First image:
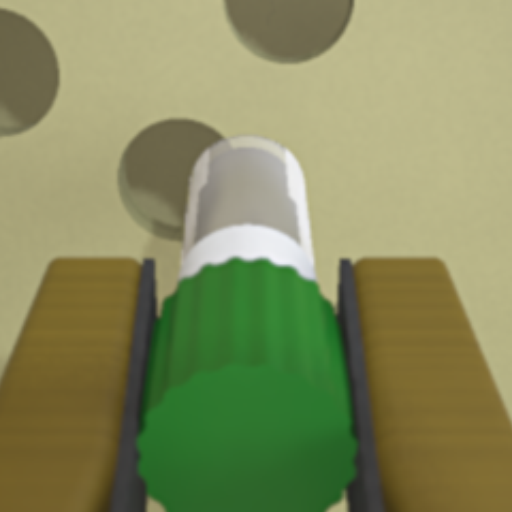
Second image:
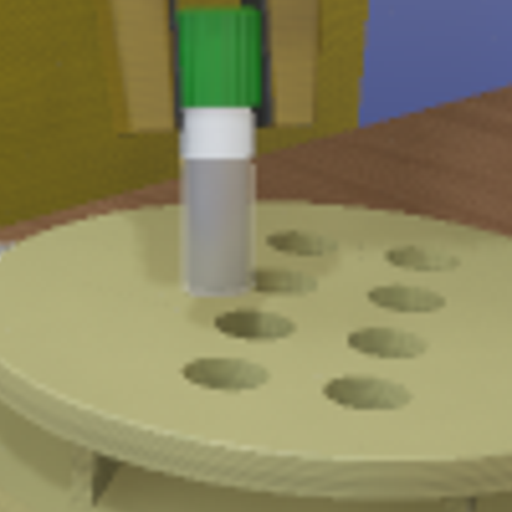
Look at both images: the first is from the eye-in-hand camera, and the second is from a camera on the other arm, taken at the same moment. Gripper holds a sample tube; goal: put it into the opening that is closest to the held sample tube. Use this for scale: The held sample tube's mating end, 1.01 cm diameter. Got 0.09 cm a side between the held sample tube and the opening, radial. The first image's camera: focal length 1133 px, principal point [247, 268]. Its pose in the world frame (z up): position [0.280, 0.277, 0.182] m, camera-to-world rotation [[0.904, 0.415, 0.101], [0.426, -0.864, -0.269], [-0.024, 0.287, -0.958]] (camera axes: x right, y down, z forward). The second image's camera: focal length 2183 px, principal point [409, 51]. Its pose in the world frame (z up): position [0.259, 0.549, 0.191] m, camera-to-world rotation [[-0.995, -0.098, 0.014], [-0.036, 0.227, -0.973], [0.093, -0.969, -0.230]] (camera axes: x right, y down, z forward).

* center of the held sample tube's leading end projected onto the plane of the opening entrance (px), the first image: [248, 171]
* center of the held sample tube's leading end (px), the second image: [217, 291]
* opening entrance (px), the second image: [254, 325]
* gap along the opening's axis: 0.6 cm
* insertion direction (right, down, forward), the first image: [0.02, -0.29, 0.96]
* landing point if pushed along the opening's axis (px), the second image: [214, 329]
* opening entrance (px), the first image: [180, 180]
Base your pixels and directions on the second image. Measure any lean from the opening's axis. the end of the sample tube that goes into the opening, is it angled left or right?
right
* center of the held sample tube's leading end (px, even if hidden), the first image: [247, 185]
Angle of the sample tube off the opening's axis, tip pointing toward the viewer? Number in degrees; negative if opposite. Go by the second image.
9
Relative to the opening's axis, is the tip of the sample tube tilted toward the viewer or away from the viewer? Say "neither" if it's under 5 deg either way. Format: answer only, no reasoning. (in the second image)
toward
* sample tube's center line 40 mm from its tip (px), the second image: [215, 10]
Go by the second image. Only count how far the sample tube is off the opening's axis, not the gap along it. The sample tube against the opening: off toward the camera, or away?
toward the camera
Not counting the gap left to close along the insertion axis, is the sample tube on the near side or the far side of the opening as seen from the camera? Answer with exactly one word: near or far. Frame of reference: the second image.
near
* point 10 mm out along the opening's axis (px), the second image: [259, 259]
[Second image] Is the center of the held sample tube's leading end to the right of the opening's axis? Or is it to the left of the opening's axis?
left
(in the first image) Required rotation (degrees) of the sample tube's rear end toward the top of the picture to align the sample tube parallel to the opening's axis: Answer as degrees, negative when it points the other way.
10
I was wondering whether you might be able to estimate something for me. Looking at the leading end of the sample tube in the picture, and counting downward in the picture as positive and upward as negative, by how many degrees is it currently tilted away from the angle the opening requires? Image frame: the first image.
-10°
